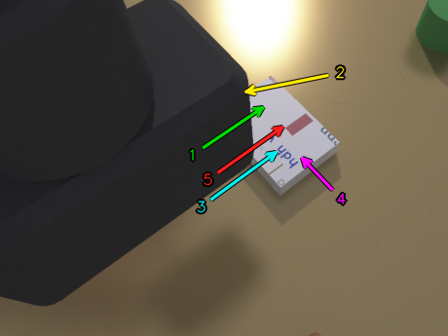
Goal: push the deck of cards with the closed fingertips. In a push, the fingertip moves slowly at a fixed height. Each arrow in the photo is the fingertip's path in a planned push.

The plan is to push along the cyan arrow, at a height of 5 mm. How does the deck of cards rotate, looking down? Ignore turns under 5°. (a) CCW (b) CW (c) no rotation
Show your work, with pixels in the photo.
The push goes from (211, 199) to (275, 152).
In the photo, it goes mostly right.
The center of mass is at (275, 132).
The push's line passes below the center of mass.
Pushing right, below the center of mass, turns it counterclockwise.
Answer: a
